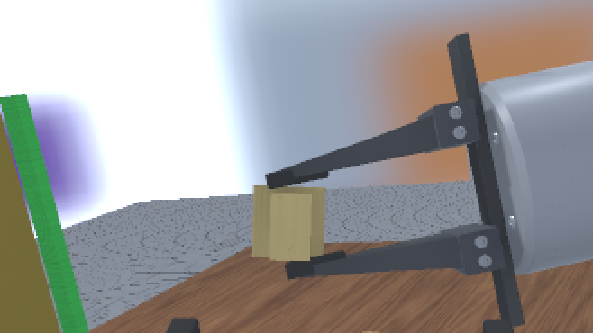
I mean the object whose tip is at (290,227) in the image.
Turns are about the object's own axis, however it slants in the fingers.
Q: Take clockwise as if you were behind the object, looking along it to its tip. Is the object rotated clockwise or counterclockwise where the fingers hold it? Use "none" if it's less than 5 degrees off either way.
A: Counterclockwise
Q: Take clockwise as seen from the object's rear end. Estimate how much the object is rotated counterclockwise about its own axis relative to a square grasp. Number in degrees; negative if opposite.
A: +13.7
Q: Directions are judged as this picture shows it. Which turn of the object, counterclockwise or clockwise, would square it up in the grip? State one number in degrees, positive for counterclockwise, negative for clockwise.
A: +13.7
